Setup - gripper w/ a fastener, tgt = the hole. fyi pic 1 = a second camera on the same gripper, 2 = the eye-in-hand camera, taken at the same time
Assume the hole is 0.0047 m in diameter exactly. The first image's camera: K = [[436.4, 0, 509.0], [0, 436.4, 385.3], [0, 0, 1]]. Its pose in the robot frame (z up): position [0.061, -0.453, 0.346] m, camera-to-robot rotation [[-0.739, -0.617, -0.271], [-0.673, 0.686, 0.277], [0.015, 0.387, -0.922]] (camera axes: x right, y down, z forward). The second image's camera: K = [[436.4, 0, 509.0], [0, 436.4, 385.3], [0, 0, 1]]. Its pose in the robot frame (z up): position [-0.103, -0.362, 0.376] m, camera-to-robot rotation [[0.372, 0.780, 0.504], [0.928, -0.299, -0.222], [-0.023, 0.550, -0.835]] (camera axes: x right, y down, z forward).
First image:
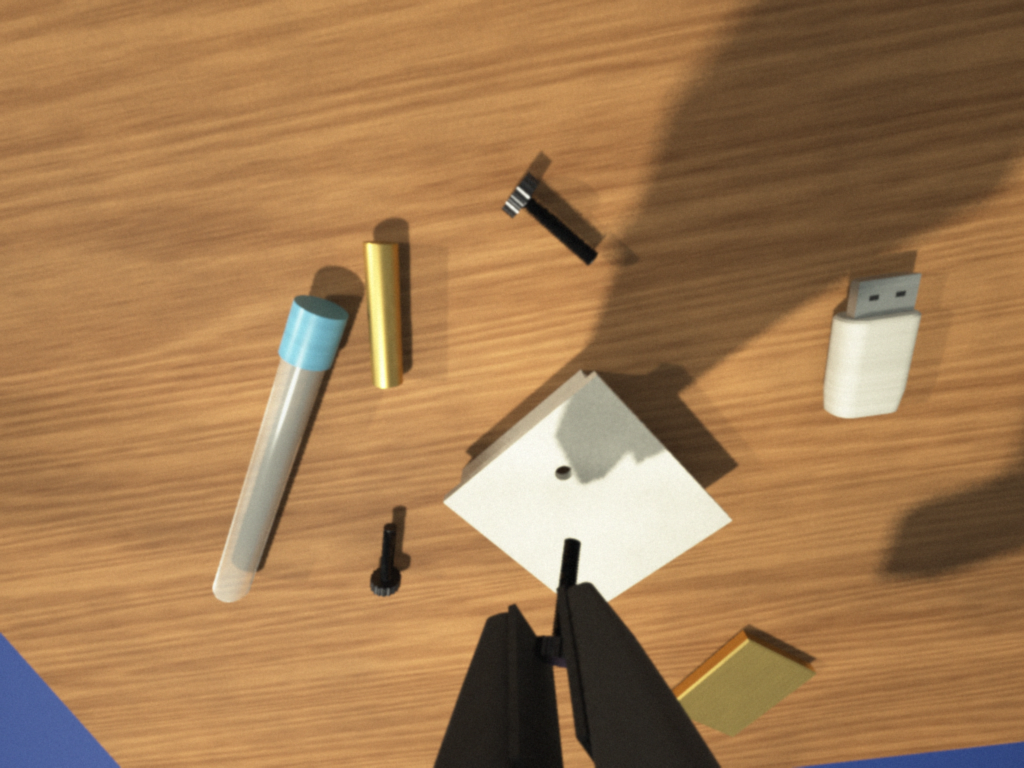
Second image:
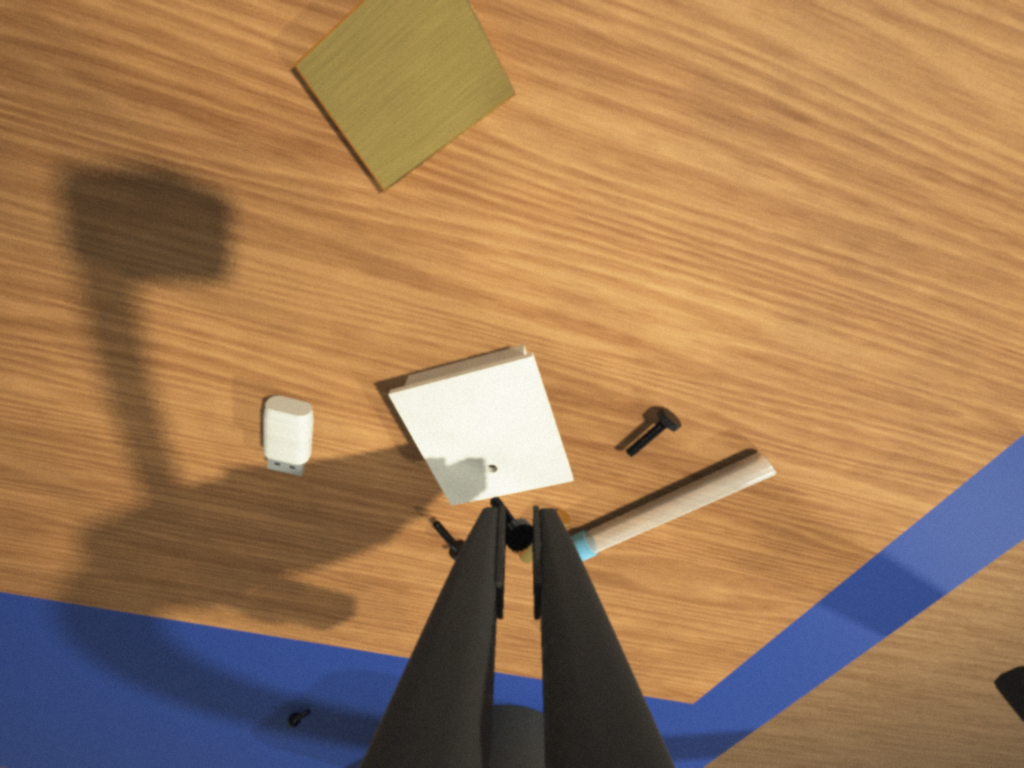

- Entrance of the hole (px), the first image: (563, 473)
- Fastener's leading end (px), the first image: (572, 541)
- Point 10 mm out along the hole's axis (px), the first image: (569, 497)
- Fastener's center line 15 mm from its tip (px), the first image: (564, 614)
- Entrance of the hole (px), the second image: (491, 468)
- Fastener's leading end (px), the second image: (494, 501)
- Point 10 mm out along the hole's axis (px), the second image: (490, 487)
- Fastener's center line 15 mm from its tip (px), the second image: (510, 523)
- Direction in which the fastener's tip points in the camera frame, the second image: [-0.37, -0.24, 0.90]
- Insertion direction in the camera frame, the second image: [0.02, -0.55, 0.83]
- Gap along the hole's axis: 19.8 mm
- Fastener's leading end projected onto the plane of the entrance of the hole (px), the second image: (497, 461)
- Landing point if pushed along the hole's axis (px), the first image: (561, 487)

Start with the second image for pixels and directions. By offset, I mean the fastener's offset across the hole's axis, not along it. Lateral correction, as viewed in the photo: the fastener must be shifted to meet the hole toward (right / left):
Left

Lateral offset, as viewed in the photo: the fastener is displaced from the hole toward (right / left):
Right

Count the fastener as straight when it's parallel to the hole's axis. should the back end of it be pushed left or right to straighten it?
left

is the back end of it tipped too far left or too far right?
right

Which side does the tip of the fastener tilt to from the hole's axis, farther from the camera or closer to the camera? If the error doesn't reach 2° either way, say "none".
Farther

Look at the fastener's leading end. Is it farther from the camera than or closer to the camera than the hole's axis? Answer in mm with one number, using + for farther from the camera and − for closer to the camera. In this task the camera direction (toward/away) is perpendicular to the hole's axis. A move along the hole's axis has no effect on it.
-3.9
